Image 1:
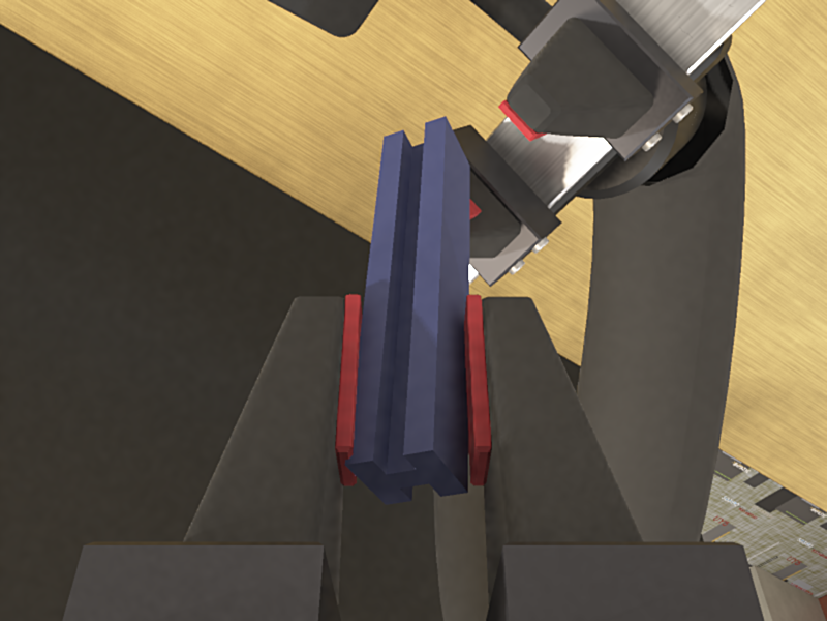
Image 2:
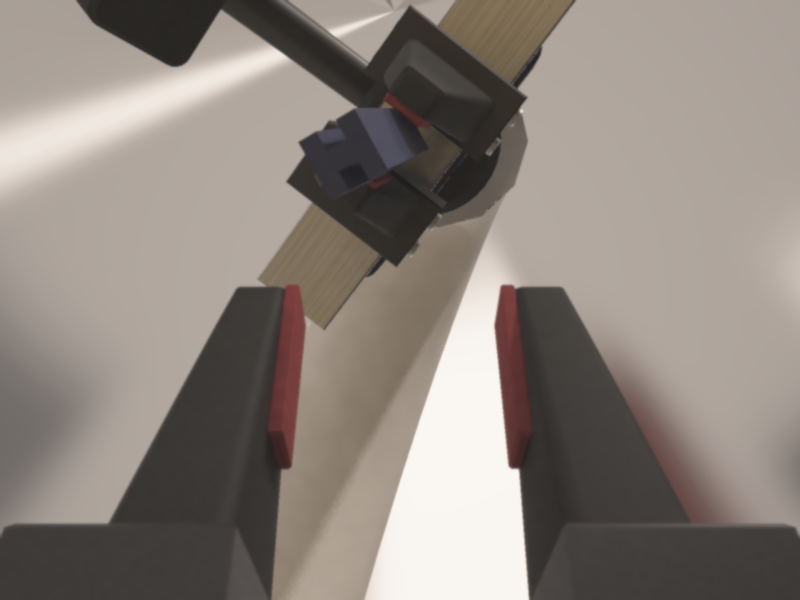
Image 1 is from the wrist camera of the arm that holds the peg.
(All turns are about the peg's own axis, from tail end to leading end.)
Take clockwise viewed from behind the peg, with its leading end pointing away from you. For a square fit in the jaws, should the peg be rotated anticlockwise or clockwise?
clockwise

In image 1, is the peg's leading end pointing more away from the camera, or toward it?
away
